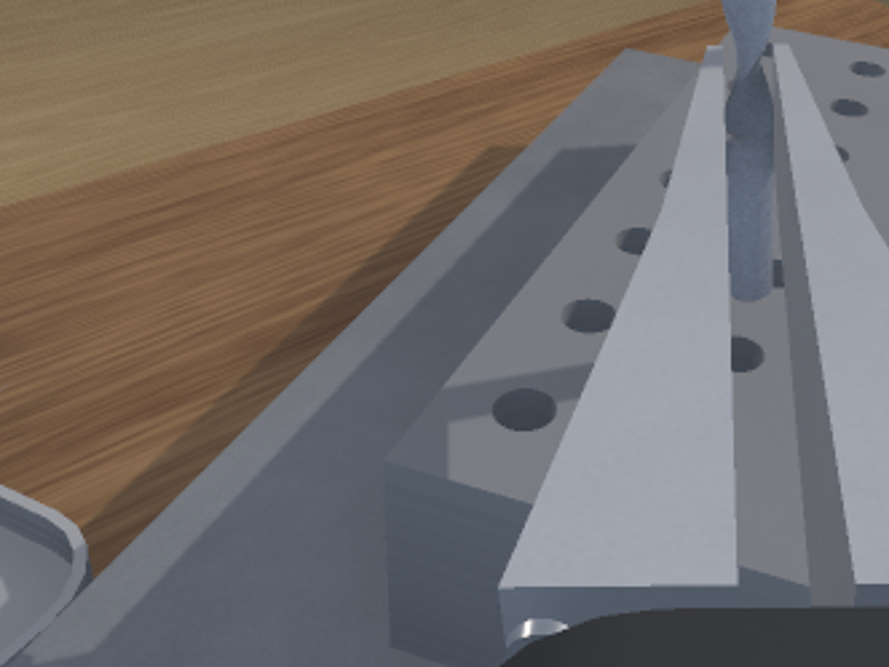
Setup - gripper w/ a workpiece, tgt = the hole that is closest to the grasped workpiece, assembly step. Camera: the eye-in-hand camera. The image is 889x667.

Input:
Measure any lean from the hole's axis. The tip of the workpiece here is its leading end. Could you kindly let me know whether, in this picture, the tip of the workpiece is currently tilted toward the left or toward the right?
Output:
The tip is tilted toward the right.
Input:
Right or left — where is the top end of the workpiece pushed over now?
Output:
It is pushed over to the left.
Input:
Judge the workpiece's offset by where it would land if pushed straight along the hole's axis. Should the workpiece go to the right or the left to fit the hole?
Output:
It should go to the left.
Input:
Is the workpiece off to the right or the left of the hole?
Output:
It's off to the right.
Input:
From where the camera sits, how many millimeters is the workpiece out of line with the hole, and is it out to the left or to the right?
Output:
1 mm, to the right
